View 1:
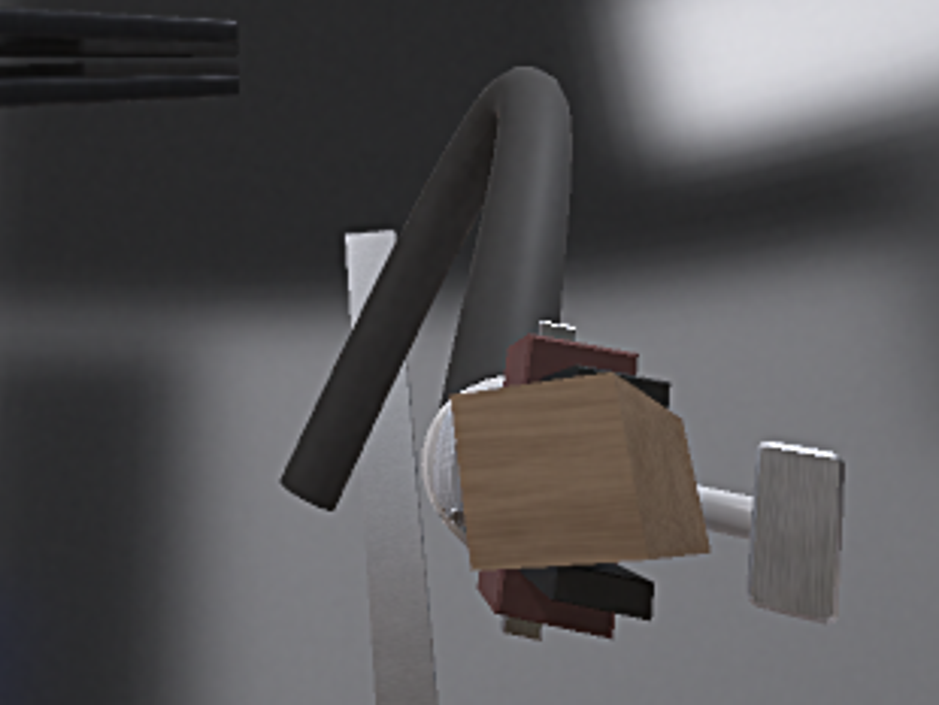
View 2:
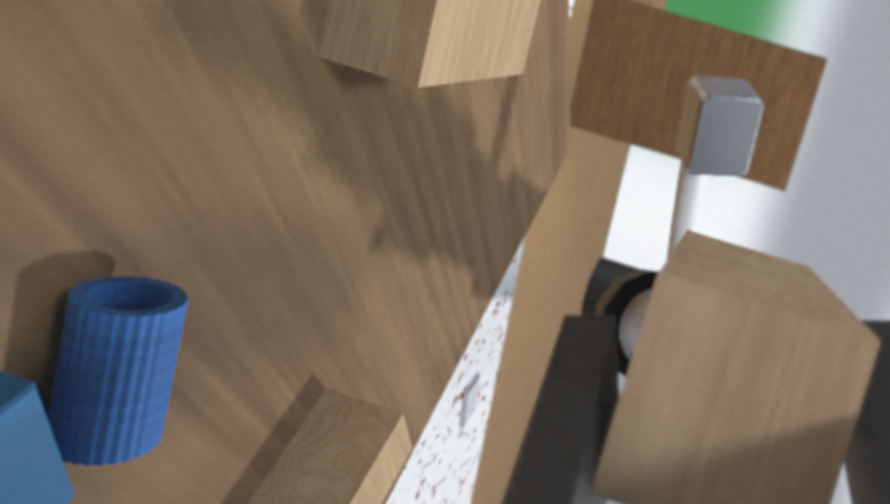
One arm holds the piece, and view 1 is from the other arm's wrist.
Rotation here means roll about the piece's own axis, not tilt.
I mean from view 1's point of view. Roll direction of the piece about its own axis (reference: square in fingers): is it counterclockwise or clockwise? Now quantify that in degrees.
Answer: Counterclockwise, 16.1°
